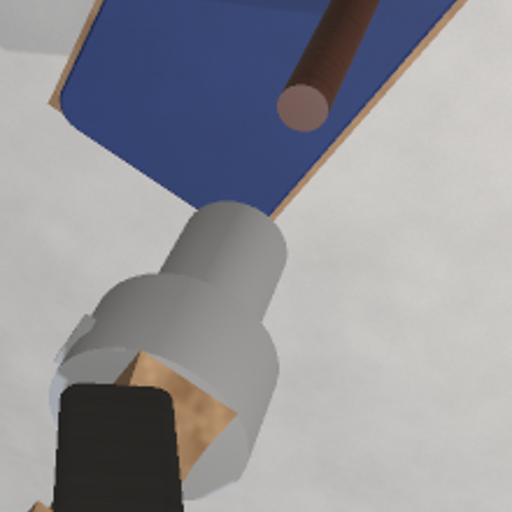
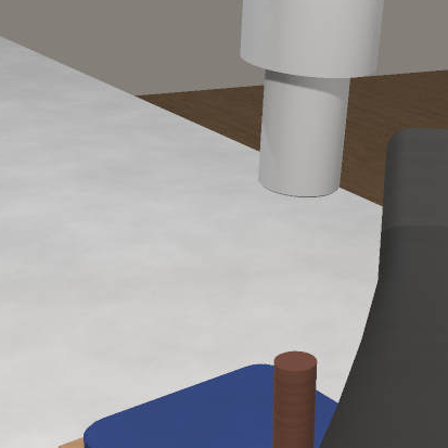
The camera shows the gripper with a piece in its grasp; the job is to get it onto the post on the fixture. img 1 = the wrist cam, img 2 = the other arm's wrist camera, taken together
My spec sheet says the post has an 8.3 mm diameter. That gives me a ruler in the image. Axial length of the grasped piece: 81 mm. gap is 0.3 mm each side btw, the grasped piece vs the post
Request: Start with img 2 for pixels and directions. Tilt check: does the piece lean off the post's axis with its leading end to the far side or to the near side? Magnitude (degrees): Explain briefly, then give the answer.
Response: Leading end at [299, 183]
30 mm back along its center line: [312, 16]
If it were straight, that would be at [303, 14]
The difference has a component of 1.0 px to the near side
At about 0.75 px/mm, that's 1.0 / 0.75 = 1.3 mm
Its back end leans asin(1.3 / 30) = 2° that way, so its leading end points to the far side
Answer: Far side, 2 deg
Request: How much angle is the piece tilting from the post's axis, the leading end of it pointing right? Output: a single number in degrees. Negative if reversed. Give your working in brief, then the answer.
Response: Leading end at [299, 183]
30 mm back along its center line: [312, 16]
If it were straight, that would be at [303, 14]
The difference has a component of 9.4 px right
At about 5.97 px/mm, that's 9.4 / 5.97 = 1.6 mm
Its back end leans asin(1.6 / 30) = 3° that way, so its leading end points left
Answer: -3
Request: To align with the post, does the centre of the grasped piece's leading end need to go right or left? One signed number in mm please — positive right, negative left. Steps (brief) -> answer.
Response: Leading end at [299, 183], post at [295, 361]
Gap along the axis ≈ 36.0 mm
Pushed straight on, it lands at [294, 360]
Its miss has a component of 1.0 px left
Scale that way ≈ 5.2 px/mm
Offset = 1.0 / 5.2 = 0.2 mm
Answer: +0.2
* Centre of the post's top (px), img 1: [302, 108]
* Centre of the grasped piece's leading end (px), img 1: [234, 246]
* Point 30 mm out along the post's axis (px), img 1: [247, 219]
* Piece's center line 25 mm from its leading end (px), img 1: [175, 366]
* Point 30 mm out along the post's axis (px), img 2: [299, 214]
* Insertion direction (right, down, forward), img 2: [-0.07, 0.94, 0.34]
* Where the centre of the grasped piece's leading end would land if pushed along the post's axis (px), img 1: [302, 109]
